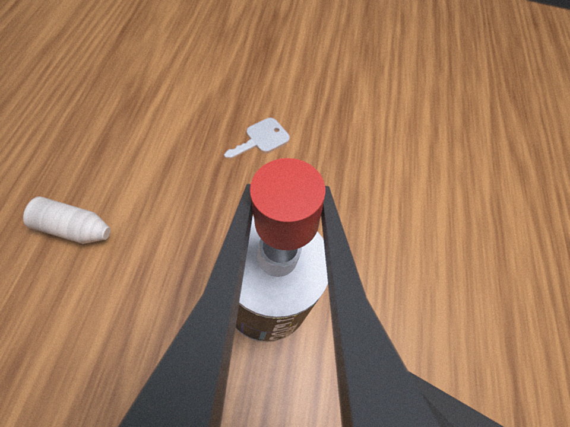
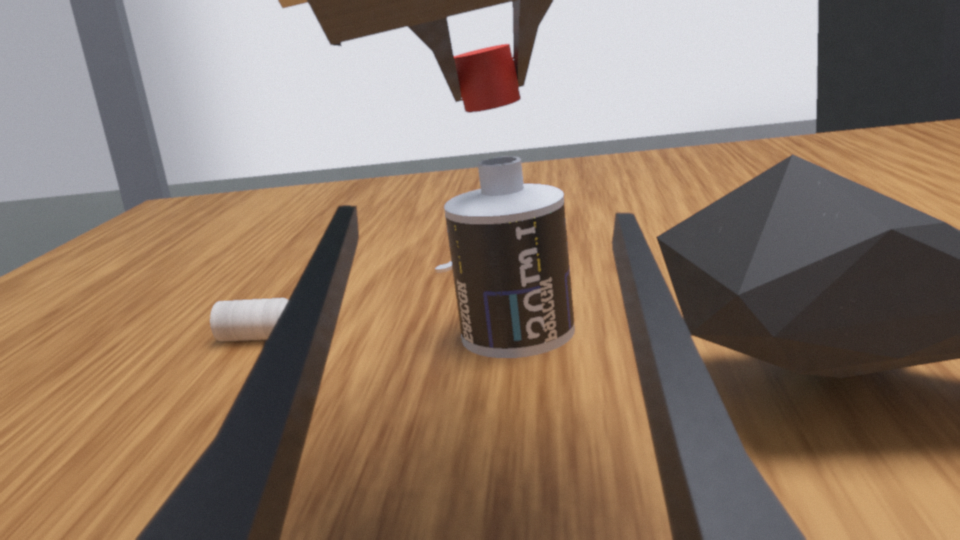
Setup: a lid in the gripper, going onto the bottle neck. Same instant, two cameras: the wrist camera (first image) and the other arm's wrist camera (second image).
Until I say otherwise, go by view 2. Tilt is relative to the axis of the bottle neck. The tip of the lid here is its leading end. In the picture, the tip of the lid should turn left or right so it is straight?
left
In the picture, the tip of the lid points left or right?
right
